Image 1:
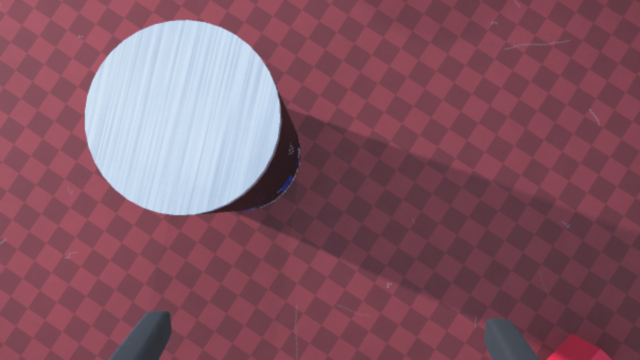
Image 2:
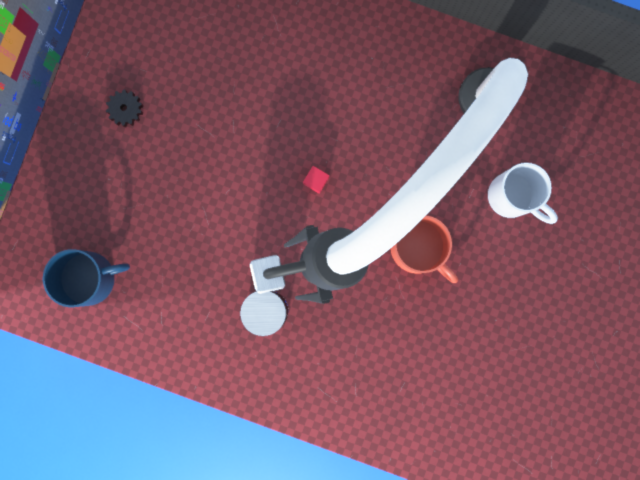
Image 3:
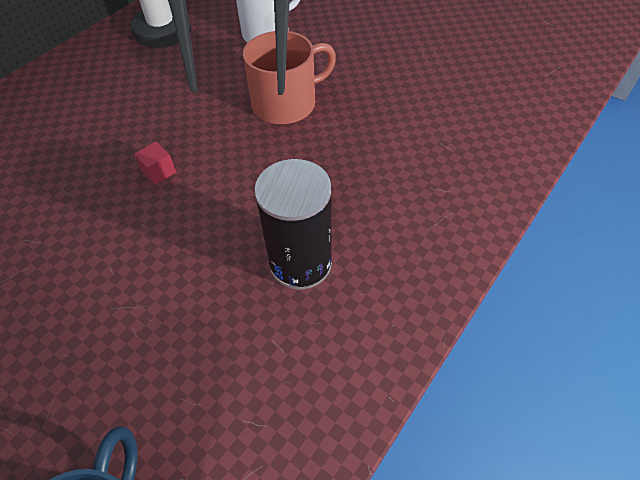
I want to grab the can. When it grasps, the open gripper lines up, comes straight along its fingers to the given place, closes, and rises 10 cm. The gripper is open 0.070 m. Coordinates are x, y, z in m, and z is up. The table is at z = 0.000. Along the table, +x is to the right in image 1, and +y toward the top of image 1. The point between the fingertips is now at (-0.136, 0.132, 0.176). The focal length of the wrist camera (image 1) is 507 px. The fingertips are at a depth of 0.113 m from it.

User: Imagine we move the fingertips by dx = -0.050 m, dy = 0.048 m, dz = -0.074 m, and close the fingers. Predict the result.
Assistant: It's held firmly, and lifts cleanly.

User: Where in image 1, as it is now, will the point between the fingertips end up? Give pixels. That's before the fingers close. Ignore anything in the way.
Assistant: (194, 147)

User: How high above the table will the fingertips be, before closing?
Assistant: 0.102 m

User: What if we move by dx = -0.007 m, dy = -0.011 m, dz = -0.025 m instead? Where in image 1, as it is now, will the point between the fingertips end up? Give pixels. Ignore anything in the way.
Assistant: (302, 346)

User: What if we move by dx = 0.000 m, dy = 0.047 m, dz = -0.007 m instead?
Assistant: (327, 120)

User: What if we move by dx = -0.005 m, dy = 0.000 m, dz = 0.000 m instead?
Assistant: (304, 326)

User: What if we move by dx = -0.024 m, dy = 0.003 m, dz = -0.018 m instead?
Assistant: (236, 297)

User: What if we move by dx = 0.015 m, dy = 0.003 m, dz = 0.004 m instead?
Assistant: (397, 319)

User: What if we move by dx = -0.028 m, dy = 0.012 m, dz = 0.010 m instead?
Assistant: (188, 276)
